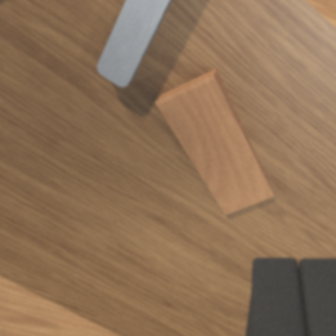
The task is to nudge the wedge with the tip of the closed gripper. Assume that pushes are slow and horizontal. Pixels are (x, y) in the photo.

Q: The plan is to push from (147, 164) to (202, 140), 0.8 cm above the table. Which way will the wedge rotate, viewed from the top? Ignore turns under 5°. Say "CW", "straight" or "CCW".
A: straight
